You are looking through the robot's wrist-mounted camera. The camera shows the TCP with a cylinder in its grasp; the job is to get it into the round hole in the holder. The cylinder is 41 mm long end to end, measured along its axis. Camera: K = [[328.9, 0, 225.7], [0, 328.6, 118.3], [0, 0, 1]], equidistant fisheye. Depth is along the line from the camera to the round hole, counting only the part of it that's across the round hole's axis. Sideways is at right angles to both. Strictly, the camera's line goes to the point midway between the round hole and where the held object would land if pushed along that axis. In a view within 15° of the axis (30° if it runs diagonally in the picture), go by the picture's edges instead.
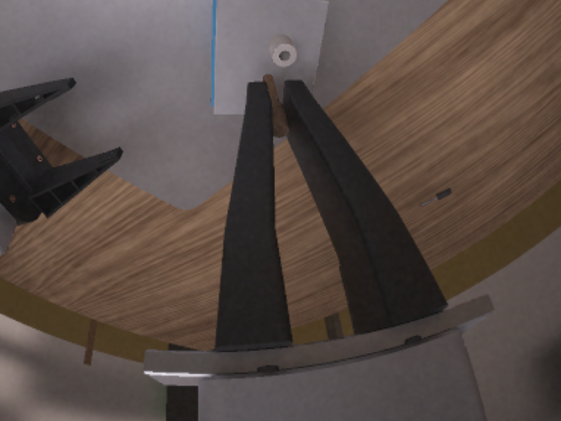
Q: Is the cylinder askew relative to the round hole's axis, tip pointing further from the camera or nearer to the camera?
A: nearer

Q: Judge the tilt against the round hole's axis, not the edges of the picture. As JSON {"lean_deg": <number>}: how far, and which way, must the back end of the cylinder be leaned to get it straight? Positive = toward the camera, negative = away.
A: {"lean_deg": 5}

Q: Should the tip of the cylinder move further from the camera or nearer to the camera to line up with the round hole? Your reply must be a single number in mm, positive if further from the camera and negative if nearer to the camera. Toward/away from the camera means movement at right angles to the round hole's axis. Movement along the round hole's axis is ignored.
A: -5

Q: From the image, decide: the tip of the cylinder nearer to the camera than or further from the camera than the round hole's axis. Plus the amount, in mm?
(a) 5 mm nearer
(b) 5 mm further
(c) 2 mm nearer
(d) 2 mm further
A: b
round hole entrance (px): (284, 55)
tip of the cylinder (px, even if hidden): (267, 77)
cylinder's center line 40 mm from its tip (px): (280, 130)
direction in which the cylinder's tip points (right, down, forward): [-0.04, -0.66, 0.75]
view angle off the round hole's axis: 28°
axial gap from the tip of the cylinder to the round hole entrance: 7 mm
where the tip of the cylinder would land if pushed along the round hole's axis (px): (265, 70)
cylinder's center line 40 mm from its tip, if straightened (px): (280, 124)
